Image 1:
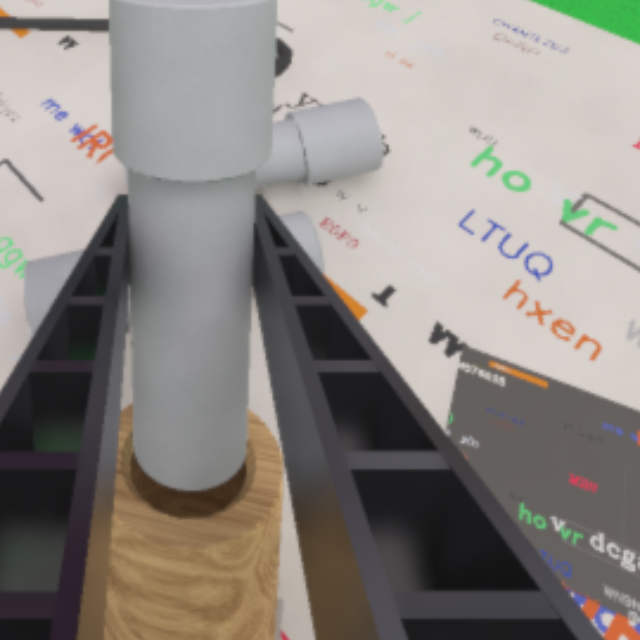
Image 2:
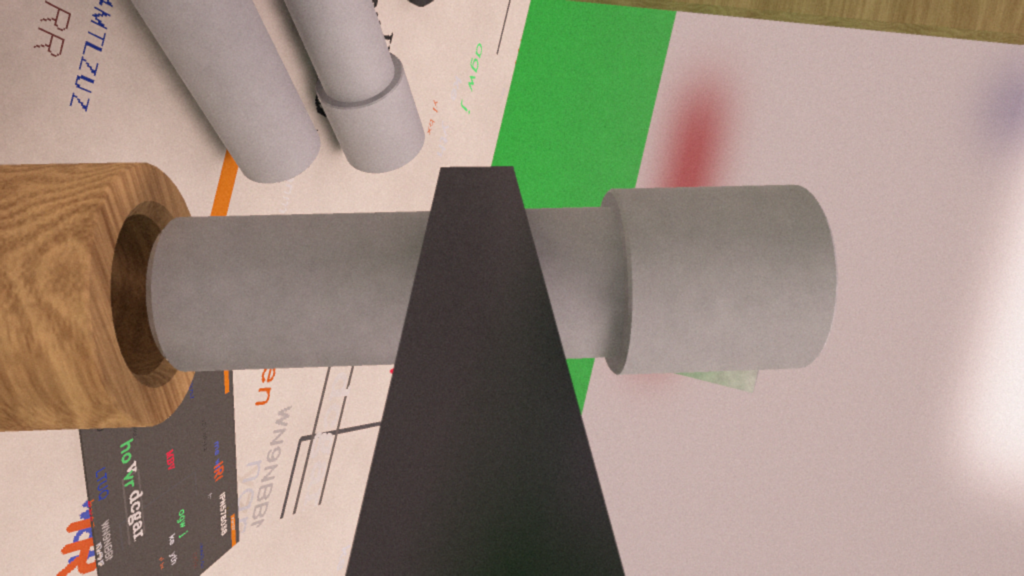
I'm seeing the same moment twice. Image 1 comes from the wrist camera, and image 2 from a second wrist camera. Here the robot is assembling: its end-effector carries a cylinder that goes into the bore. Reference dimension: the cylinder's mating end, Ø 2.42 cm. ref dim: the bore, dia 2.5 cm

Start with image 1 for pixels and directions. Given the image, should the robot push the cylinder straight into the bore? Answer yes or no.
Yes. It's lined up and straight, so push it straight in.
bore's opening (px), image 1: (188,457)
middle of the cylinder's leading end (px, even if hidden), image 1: (189,445)
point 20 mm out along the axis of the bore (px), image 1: (188,378)
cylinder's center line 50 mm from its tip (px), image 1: (191,235)
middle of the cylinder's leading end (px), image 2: (177,294)
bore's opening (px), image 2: (157,294)
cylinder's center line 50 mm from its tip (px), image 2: (495,285)
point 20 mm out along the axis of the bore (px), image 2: (287,290)
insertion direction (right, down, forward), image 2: [-1.00, 0.03, -0.05]
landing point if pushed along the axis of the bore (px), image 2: (158,295)
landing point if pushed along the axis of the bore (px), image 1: (189,456)
